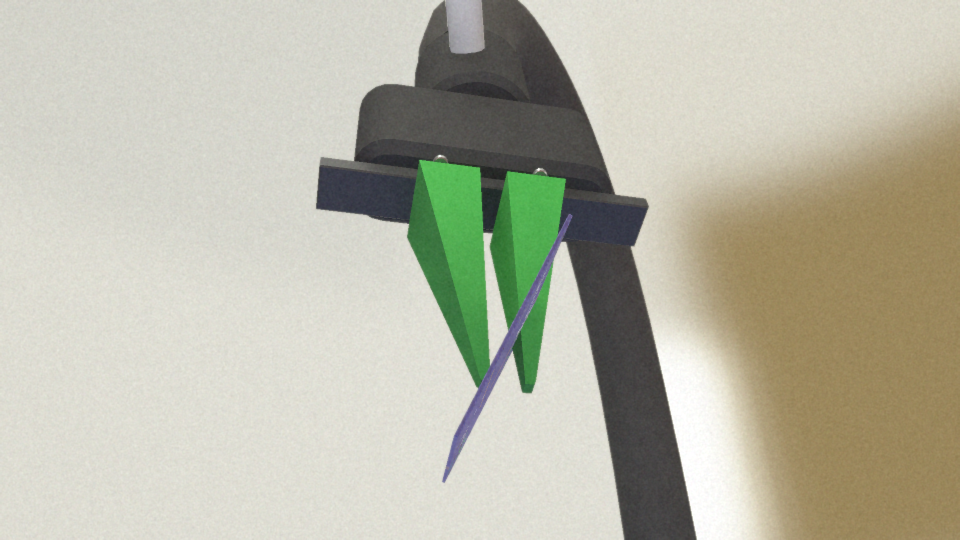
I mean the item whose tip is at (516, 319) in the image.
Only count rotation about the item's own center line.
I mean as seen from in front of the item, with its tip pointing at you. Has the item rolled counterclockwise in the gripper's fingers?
No

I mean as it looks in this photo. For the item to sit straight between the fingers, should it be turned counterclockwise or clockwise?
Counterclockwise

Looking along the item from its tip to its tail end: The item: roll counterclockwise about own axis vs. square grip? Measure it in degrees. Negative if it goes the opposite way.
-24

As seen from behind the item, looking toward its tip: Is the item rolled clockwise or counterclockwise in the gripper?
Counterclockwise
